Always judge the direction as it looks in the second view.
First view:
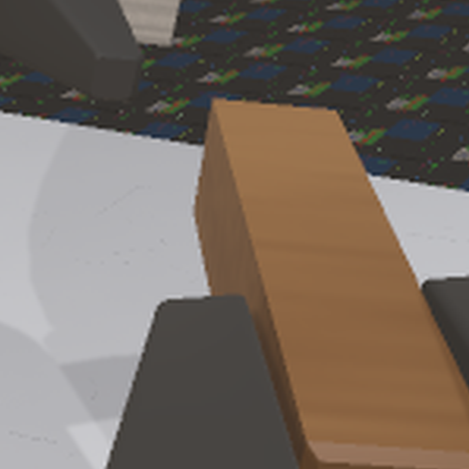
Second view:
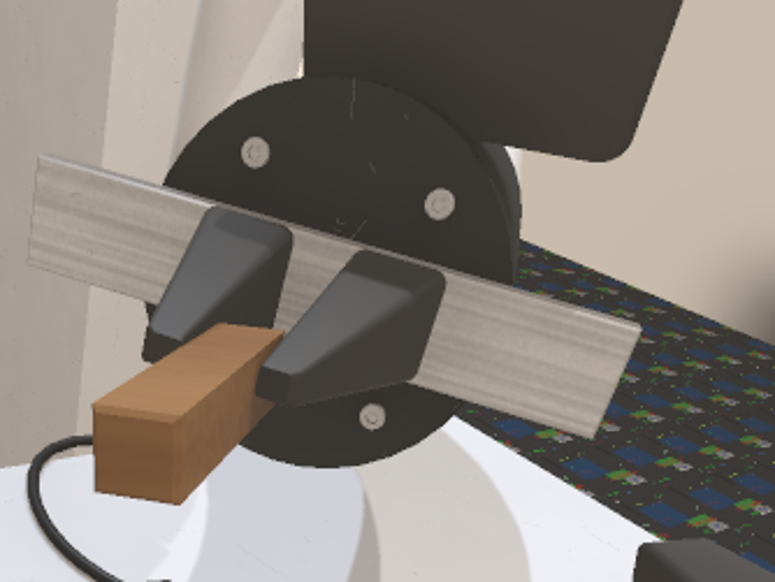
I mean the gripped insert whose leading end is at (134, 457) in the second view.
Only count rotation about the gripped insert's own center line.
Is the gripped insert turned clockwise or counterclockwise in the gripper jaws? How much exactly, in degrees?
10.4 degrees counterclockwise
